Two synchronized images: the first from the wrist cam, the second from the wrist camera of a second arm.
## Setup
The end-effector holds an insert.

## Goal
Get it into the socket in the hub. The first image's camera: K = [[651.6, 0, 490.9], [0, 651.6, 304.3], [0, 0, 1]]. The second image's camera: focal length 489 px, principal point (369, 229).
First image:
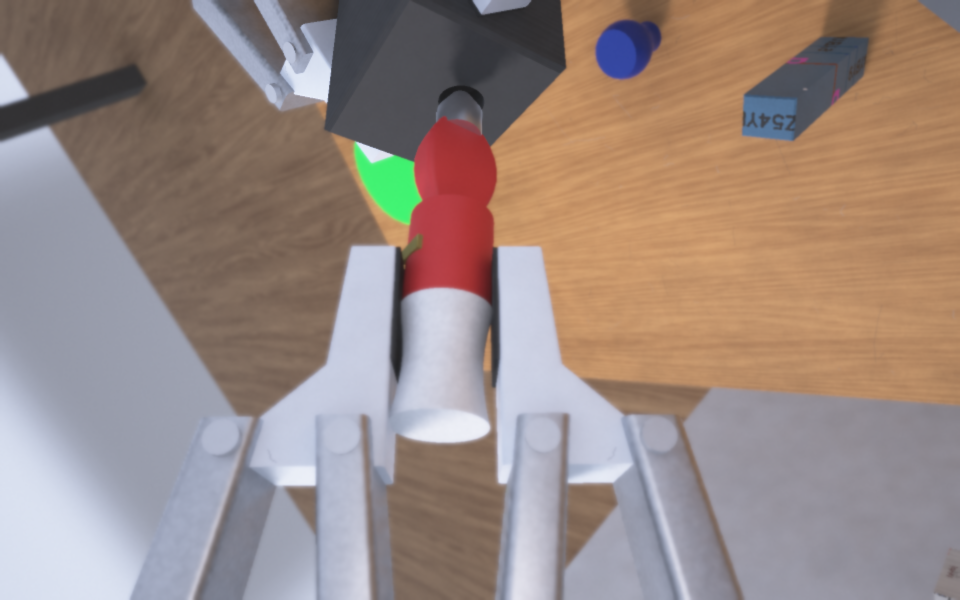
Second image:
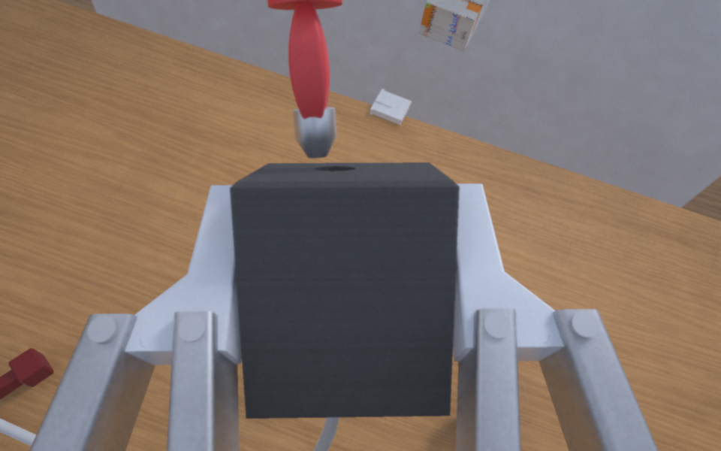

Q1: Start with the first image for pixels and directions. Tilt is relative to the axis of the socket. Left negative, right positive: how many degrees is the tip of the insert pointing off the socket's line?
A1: 3°
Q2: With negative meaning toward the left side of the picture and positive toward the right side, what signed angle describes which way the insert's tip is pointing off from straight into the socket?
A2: +3°
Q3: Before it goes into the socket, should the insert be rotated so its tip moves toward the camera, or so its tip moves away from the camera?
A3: It should be rotated so its tip moves toward the camera.
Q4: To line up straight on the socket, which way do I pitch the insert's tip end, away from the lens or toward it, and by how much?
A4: Toward the lens, 4°
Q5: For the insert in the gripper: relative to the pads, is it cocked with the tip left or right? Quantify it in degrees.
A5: right, 2°
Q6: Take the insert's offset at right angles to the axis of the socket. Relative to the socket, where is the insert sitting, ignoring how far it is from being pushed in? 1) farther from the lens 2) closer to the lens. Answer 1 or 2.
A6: 2
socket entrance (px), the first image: (461, 102)
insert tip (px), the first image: (460, 98)
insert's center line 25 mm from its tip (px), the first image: (453, 204)
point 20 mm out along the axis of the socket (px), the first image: (460, 186)
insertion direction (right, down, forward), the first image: [-0.02, -0.91, 0.42]
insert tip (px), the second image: (317, 156)
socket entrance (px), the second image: (334, 168)
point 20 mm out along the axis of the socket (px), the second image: (332, 69)
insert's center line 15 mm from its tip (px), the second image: (311, 80)
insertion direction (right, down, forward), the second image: [0.00, 0.97, 0.24]
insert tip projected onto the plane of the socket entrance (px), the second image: (317, 169)
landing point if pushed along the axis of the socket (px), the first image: (460, 87)
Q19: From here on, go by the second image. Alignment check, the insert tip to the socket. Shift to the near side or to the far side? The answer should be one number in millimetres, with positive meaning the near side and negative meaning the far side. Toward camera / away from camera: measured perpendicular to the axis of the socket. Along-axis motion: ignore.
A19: -2
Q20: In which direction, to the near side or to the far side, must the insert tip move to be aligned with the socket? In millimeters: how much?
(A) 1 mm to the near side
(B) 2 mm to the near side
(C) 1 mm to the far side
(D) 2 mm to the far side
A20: D
